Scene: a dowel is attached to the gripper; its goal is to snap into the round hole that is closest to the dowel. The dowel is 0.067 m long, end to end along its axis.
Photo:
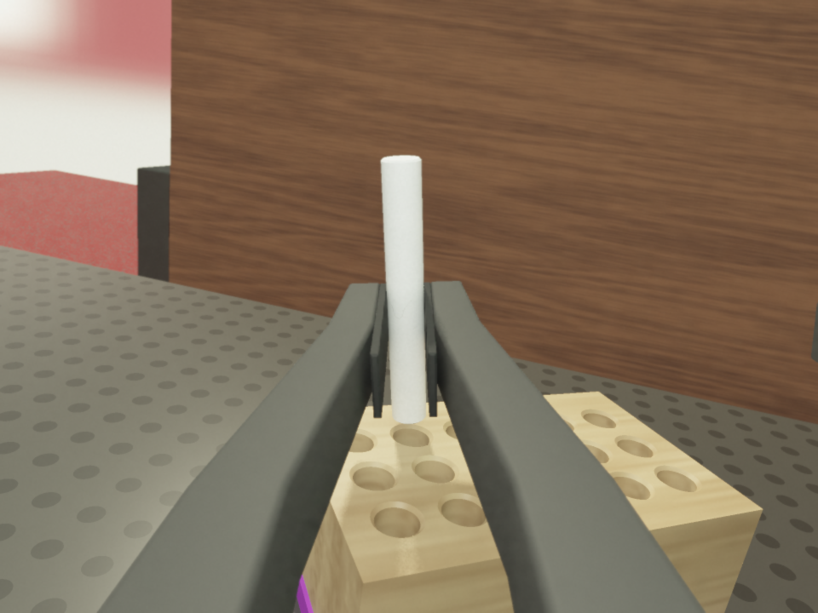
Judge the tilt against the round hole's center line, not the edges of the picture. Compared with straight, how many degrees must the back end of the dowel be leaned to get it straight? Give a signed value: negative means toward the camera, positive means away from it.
+4°
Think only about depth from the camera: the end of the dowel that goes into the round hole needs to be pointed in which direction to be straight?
Toward the camera
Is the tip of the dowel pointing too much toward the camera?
No
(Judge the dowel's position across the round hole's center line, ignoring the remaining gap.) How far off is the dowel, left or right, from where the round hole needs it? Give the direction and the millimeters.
1.4 mm left
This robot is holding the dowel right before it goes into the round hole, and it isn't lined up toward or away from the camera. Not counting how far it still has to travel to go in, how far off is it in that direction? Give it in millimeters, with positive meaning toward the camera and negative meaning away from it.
-4.3 mm
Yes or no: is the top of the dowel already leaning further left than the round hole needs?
yes
